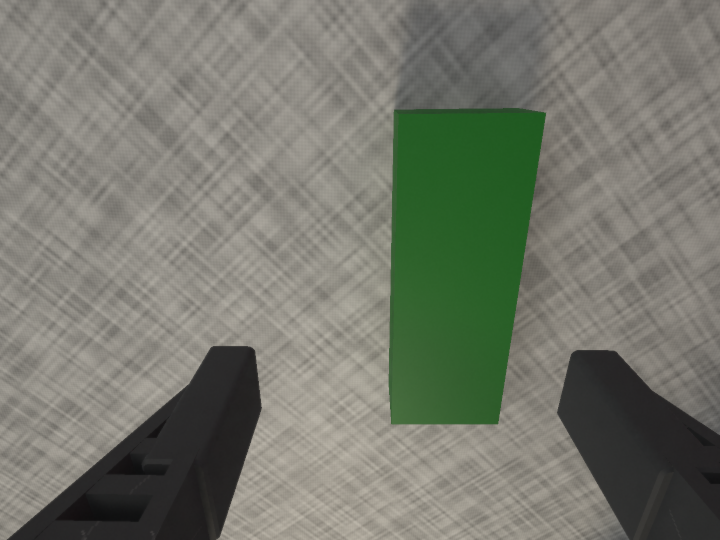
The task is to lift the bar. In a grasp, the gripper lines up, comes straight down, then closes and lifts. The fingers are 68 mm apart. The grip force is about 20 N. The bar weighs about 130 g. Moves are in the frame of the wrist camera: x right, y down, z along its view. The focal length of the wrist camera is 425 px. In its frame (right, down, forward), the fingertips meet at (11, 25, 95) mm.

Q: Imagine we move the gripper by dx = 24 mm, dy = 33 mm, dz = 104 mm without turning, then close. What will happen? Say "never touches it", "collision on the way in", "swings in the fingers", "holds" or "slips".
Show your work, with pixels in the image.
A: Open fingertips: (363, 391) and (508, 393)
Their height above the table: 3 mm
Way in: clear.
The fingers overlap it by 23 mm from their tips.
Width at the pads: 44 mm
Once gripped, the pads press on it head-on.
Weight: about 130 g
Center of mass: (449, 278), 60 mm horizontally from the middle of where it's gripped
The pads can hold that.
Answer: holds
